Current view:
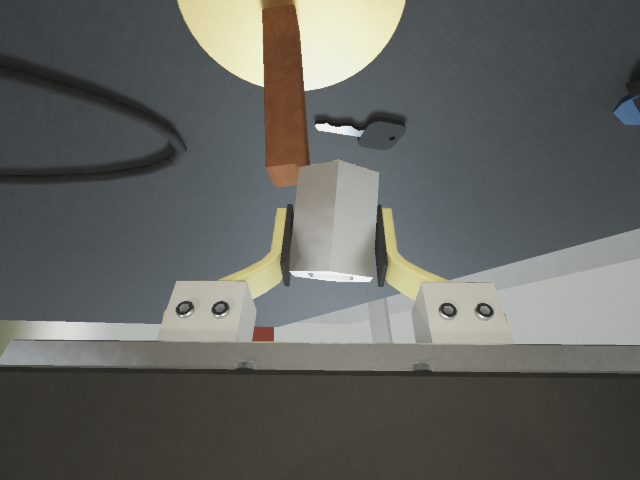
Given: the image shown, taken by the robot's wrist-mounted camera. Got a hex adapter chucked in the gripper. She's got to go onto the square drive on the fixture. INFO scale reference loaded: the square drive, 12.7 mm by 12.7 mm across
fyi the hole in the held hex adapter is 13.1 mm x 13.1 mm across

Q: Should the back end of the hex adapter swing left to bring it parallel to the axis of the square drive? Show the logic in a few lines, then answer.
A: Leading end at (339, 177)
30 mm back along its center line: (331, 273)
If it were straight, that would be at (349, 270)
The difference has a component of 17.1 px left
At about 3.46 px/mm, that's 17.1 / 3.46 = 4.9 mm
Its back end leans asin(4.9 / 30) = 9° that way, so its leading end points right
Answer: No
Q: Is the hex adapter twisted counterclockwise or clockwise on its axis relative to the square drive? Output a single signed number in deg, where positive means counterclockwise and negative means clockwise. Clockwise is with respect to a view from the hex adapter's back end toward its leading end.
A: -3
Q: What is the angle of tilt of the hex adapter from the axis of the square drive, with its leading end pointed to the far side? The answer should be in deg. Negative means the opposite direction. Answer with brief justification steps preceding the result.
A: If it were straight, the hex adapter would be seen about 59° from end-on
It's seen about 68° from end-on
Its back end leans 68 - 59 = 9° to the far side, so its leading end points to the near side
Answer: -9
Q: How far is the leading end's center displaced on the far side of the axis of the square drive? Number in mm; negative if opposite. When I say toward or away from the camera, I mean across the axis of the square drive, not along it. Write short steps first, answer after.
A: Leading end at (339, 177), square drive at (289, 175)
Gap along the axis ≈ 3.8 mm
Pushed straight on, it lands at (338, 167)
Its miss has a component of 4.9 px to the near side
Scale that way ≈ 1.7 px/mm
Offset = 4.9 / 1.7 = 2.9 mm
Answer: -2.9
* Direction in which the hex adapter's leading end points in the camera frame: [0.08, -0.98, 0.19]
